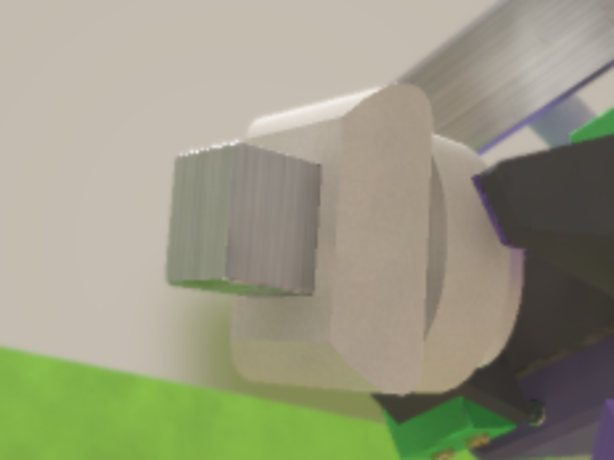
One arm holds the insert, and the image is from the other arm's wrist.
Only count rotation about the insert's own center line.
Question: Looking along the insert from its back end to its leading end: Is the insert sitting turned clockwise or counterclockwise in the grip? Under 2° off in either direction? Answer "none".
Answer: counterclockwise
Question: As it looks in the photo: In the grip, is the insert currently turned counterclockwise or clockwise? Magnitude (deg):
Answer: clockwise, 26.8°
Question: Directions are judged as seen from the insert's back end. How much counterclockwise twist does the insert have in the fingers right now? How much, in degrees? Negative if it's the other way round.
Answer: 26.8
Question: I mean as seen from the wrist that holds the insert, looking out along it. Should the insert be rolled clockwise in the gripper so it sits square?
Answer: yes
